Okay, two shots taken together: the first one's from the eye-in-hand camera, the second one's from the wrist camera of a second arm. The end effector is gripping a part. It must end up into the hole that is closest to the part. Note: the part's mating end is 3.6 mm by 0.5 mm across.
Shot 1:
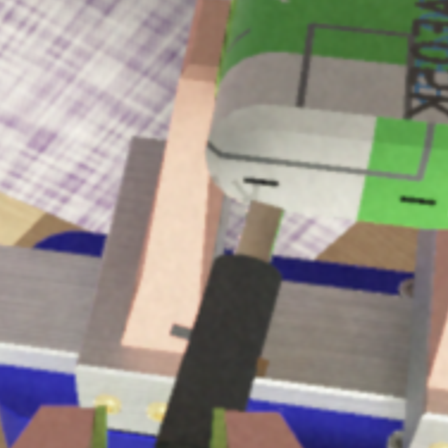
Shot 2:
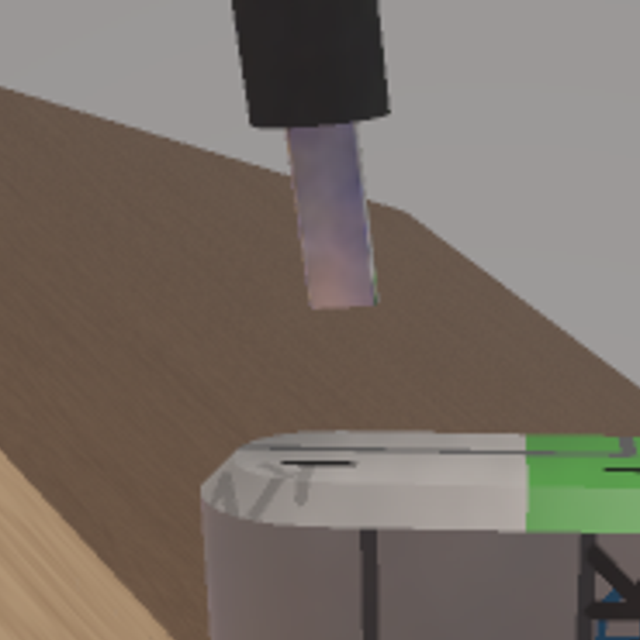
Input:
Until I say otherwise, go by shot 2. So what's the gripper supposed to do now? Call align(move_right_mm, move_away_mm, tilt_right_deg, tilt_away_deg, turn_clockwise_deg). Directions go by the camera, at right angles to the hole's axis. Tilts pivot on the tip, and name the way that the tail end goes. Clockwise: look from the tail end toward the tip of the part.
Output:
align(-1.5, -3.2, 6, 3, -6)

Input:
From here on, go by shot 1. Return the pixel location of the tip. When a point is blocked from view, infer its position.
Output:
[267, 205]

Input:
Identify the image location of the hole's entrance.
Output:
[260, 182]

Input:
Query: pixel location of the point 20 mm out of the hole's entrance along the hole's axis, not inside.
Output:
[237, 323]

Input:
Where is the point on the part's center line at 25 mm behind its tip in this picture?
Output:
[205, 410]

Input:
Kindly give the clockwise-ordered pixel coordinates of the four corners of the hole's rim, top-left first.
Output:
[243, 176], [279, 181], [278, 187], [242, 183]

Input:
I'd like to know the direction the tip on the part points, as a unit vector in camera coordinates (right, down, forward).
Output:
[0.27, -0.81, 0.51]

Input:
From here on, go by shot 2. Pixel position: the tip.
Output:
[344, 306]

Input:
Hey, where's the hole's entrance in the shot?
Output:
[319, 463]

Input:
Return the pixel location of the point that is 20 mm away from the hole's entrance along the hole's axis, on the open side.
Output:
[304, 22]

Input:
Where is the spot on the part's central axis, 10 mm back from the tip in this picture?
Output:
[316, 90]

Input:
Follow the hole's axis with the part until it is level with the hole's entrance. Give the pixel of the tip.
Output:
[348, 447]

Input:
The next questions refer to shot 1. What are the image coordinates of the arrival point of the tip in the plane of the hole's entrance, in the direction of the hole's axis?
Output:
[275, 158]

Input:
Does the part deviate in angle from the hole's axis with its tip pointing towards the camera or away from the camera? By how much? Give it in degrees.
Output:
Towards, 4.3 deg
